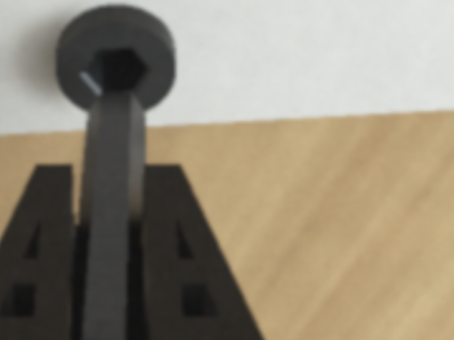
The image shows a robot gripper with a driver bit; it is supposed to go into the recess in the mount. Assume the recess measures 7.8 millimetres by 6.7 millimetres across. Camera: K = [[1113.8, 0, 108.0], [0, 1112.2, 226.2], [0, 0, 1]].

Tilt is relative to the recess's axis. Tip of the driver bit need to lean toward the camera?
Yes
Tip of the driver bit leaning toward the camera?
No
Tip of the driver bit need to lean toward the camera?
Yes
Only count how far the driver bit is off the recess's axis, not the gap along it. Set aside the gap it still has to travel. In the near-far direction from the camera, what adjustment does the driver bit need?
Move it farther from the camera.
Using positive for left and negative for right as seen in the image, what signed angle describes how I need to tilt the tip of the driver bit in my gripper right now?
2°
